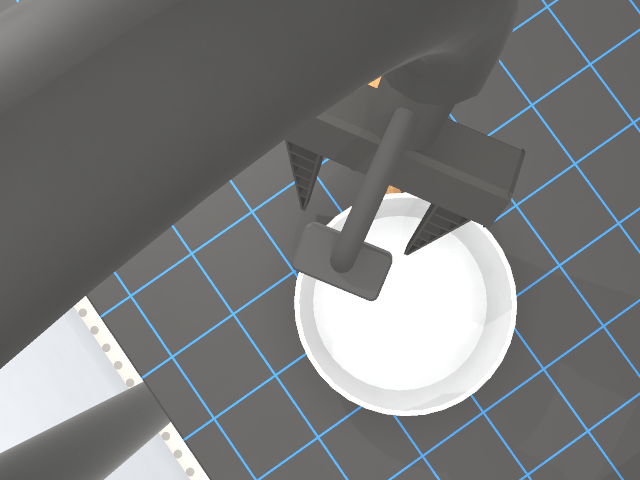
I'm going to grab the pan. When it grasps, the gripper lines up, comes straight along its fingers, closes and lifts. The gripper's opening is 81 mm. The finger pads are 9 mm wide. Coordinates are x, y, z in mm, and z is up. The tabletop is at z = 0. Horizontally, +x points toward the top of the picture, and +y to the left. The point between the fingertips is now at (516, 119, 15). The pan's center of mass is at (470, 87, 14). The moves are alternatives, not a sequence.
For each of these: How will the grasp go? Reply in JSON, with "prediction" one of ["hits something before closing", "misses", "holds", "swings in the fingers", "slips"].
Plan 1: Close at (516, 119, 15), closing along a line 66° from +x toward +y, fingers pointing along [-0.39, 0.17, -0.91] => {"prediction": "swings in the fingers"}
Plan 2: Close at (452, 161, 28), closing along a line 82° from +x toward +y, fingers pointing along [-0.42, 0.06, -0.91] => {"prediction": "swings in the fingers"}
